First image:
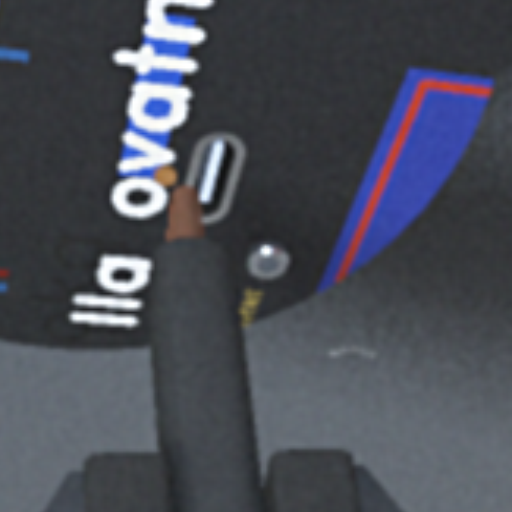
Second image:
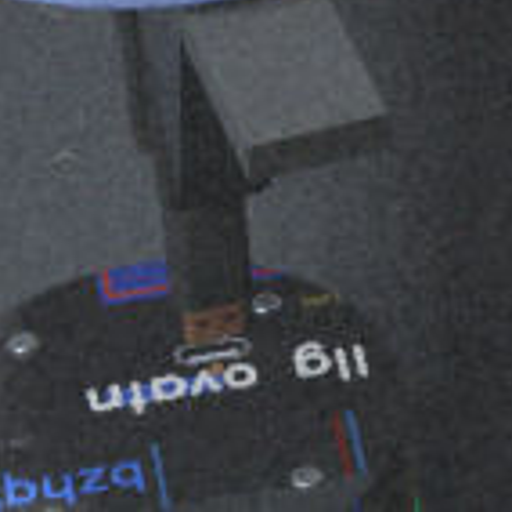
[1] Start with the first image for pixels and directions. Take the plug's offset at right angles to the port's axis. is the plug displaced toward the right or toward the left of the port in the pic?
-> toward the left
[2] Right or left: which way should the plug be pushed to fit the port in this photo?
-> It should be pushed to the right.
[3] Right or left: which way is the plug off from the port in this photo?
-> It's off to the left.
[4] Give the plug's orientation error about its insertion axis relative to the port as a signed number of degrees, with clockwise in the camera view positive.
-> -8°
